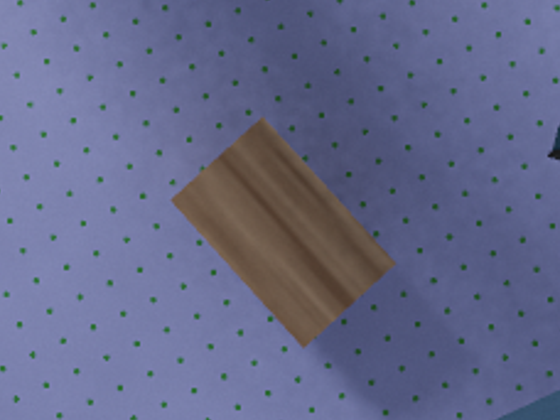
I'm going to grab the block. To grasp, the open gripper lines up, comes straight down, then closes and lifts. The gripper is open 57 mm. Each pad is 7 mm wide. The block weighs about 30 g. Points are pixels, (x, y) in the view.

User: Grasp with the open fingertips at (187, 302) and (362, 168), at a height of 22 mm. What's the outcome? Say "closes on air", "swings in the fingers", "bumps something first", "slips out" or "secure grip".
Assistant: secure grip
